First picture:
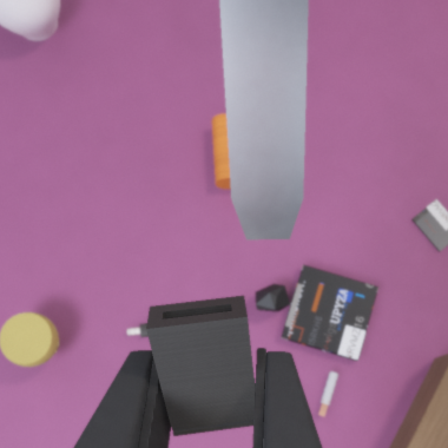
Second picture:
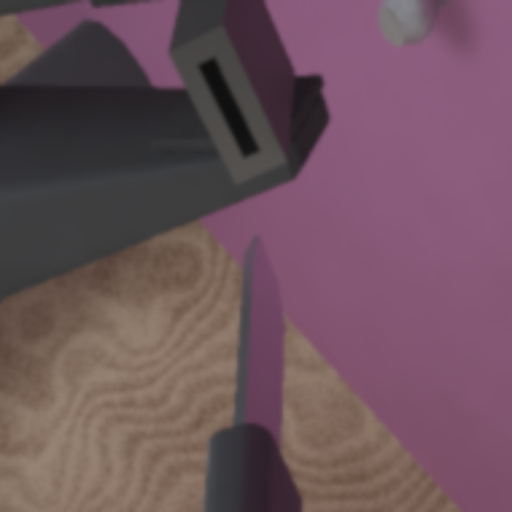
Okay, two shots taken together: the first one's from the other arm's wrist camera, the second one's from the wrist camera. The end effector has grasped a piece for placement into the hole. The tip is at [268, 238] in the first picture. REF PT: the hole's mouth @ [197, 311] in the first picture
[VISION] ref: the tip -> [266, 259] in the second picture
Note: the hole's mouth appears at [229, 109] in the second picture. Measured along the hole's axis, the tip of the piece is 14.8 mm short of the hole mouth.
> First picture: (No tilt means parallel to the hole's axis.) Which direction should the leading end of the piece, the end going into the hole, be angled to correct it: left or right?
right
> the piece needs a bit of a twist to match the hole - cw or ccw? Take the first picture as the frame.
ccw
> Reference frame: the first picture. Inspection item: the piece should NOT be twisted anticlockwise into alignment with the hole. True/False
False
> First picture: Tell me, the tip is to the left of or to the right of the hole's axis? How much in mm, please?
right, 15.9 mm
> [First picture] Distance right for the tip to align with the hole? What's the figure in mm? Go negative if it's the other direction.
-15.9
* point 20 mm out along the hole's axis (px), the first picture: [180, 219]
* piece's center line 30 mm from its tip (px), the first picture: [265, 57]
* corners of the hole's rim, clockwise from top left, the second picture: [196, 65], [214, 56], [260, 151], [243, 158]
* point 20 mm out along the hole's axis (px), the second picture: [219, 177]
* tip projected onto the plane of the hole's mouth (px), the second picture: [271, 208]
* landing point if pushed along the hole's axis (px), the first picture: [272, 305]
